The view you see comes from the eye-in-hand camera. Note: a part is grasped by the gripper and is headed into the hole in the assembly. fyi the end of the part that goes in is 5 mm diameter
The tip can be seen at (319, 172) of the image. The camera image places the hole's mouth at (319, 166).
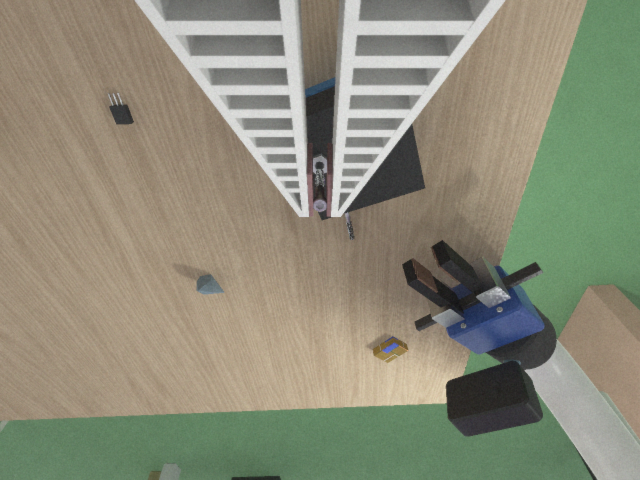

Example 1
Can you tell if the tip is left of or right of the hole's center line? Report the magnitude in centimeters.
0.03 cm right
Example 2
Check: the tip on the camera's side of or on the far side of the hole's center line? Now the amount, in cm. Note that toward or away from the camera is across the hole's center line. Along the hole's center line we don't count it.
0.02 cm to the far side
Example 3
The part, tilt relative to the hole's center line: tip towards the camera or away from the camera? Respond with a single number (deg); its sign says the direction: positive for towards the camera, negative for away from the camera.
-0.3
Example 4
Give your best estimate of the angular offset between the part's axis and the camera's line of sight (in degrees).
25.5
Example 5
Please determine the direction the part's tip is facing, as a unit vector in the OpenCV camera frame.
[0.00, -0.60, 0.80]
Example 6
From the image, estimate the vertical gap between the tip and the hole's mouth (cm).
0.83
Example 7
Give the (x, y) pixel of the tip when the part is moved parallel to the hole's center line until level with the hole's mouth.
(319, 166)
